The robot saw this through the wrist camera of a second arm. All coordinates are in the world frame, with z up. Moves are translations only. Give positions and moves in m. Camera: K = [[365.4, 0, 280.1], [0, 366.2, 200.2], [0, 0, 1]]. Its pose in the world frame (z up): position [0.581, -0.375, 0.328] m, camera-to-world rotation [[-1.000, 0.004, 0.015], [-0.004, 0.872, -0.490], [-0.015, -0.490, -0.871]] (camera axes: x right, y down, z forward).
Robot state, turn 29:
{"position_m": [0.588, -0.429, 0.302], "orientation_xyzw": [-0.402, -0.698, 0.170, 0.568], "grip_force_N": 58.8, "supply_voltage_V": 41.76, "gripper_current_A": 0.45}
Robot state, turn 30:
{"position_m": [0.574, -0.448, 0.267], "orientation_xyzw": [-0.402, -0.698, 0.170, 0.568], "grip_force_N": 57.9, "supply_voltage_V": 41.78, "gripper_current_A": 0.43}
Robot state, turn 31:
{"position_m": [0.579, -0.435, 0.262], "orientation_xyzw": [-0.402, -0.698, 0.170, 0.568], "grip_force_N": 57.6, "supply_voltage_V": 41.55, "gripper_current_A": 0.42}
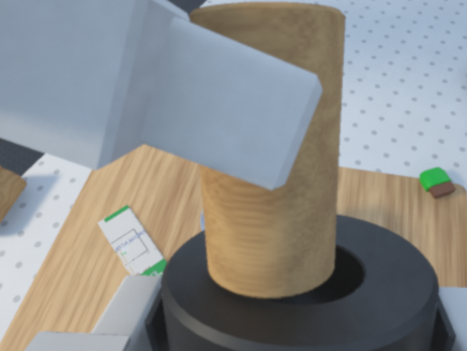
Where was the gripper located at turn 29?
[0.588, -0.429, 0.302]
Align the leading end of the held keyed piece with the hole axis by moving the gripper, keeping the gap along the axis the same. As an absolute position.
[0.571, -0.436, 0.262]
